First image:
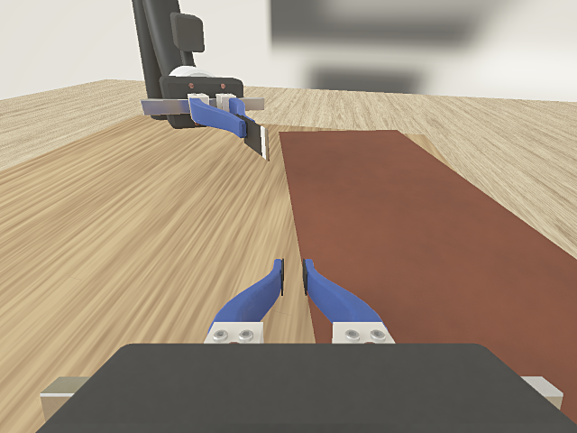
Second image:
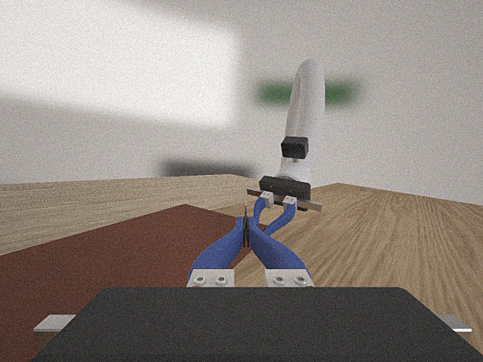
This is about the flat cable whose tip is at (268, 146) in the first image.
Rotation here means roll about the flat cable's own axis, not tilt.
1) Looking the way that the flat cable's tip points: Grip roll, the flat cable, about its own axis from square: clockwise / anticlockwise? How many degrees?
5° clockwise
